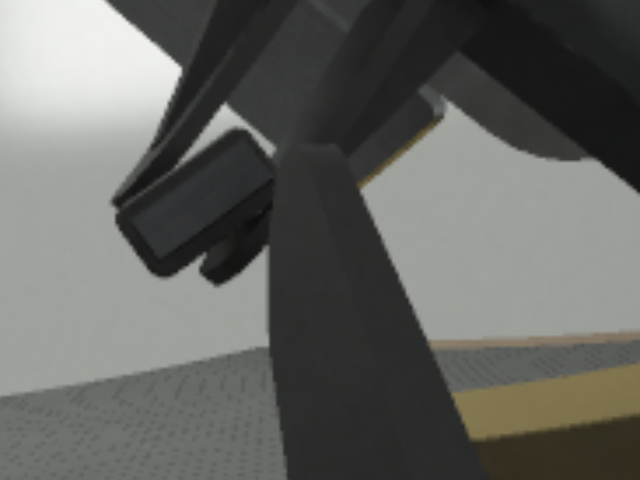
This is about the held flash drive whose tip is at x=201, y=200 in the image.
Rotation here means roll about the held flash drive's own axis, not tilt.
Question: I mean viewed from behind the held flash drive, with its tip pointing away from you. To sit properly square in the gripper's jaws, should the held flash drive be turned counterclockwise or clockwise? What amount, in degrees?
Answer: clockwise, 14.8°
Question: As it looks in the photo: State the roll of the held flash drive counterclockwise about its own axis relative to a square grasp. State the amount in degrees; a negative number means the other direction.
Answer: -14.8
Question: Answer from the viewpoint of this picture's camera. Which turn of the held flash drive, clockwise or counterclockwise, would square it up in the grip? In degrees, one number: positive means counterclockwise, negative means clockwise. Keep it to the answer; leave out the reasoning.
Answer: 14.8
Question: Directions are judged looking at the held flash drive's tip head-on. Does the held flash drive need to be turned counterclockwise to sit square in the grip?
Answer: yes
